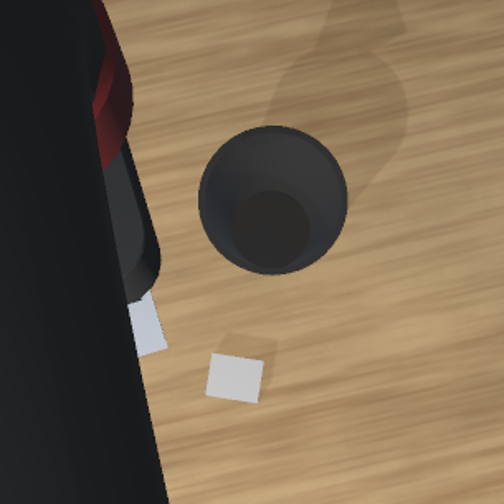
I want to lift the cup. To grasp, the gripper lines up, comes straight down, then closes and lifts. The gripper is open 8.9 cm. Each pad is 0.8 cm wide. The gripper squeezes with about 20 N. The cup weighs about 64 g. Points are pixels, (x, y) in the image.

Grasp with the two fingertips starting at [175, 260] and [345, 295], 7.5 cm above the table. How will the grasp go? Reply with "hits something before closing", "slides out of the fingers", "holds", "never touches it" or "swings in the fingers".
slides out of the fingers
